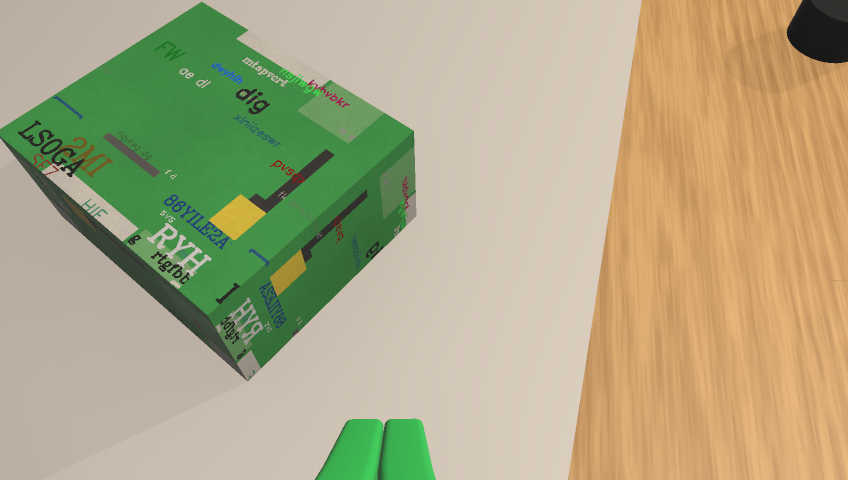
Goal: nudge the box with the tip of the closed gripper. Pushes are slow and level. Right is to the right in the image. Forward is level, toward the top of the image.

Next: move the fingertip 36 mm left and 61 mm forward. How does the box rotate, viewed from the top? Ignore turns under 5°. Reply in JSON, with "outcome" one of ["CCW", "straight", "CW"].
{"outcome": "straight"}

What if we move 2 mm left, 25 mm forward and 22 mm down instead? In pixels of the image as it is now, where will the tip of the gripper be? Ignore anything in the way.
(384, 391)

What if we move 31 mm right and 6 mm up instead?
(523, 454)

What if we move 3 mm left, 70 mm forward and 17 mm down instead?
(384, 247)
